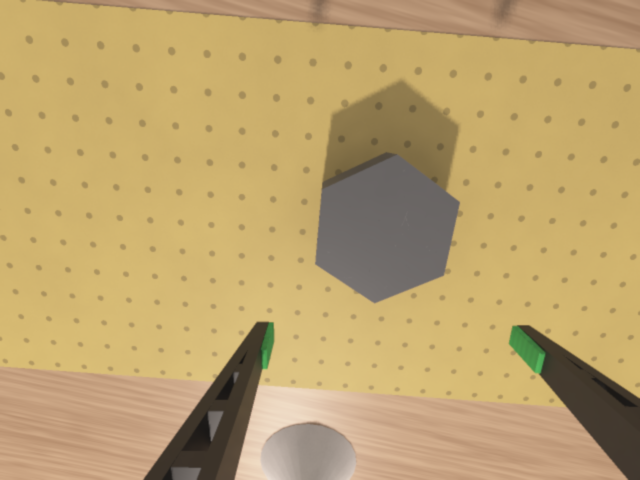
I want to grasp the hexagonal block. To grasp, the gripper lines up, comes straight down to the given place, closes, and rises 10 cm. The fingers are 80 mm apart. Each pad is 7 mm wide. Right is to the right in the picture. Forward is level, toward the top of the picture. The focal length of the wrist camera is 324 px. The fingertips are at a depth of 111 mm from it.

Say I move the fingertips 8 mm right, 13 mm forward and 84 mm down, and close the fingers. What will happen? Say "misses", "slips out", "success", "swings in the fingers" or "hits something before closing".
success

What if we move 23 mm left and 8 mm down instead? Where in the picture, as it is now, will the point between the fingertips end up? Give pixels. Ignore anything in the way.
(323, 319)

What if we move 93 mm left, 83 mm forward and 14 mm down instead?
(101, 72)

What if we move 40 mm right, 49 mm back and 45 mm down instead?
(445, 365)

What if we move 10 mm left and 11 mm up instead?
(366, 353)

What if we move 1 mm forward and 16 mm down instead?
(383, 305)

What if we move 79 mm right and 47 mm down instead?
(539, 277)

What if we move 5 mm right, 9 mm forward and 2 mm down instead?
(408, 306)

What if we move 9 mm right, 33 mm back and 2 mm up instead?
(411, 415)
